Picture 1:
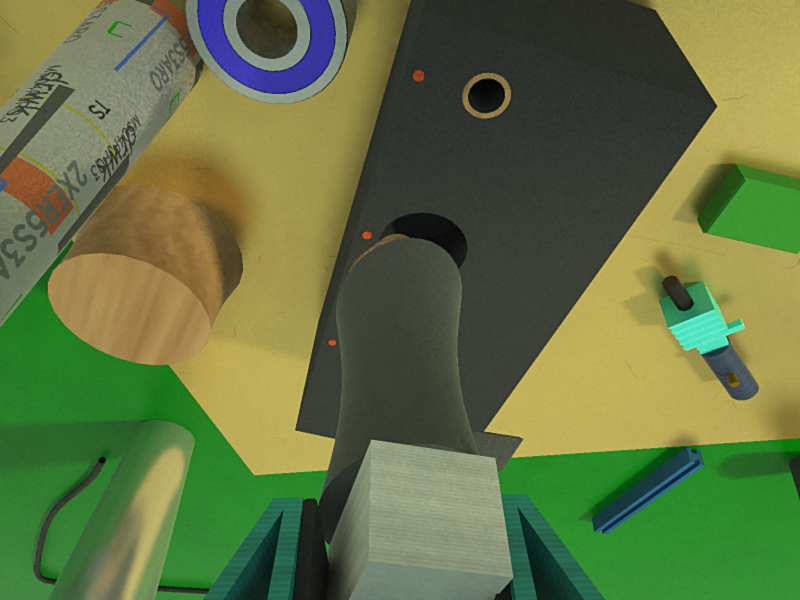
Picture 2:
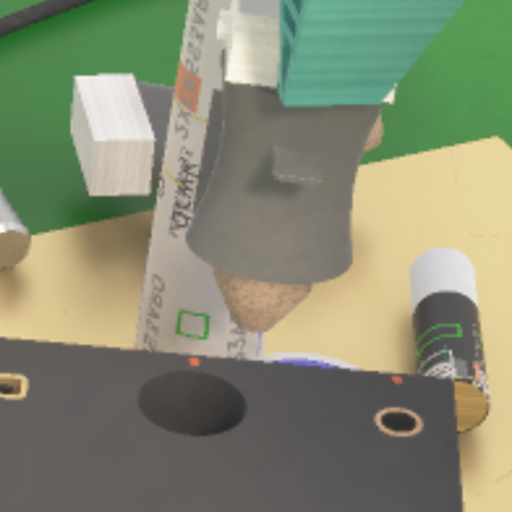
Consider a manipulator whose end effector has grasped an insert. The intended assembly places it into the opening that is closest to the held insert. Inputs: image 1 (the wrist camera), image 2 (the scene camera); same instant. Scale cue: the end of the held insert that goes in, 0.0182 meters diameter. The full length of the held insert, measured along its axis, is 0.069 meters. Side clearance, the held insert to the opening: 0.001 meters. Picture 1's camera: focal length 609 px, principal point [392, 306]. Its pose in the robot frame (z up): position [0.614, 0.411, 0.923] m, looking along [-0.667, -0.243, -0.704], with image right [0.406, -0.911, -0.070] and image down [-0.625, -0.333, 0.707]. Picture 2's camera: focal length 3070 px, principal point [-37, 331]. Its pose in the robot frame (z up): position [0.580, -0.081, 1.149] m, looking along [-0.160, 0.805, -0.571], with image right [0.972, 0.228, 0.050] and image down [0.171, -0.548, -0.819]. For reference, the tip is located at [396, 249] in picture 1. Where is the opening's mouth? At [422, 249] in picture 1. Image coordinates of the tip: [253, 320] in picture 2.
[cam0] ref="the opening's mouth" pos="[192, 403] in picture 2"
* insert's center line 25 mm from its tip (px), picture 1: [398, 341]
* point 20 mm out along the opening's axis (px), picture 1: [419, 312]
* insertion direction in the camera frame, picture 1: [0.07, -0.71, 0.70]
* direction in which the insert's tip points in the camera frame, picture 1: [-0.01, -0.67, 0.74]
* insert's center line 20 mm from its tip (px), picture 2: [272, 233]
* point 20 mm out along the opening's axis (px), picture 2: [202, 313]
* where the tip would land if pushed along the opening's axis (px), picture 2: [245, 383]
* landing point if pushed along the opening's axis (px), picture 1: [401, 206]
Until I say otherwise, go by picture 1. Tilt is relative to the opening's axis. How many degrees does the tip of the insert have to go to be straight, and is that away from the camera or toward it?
3°, toward the camera
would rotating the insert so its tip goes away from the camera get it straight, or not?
no
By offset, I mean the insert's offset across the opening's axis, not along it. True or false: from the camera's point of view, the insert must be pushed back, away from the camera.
True
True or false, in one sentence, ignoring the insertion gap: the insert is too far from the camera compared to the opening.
False, it is not too far from the camera.
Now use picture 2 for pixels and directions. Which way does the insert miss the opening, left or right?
right
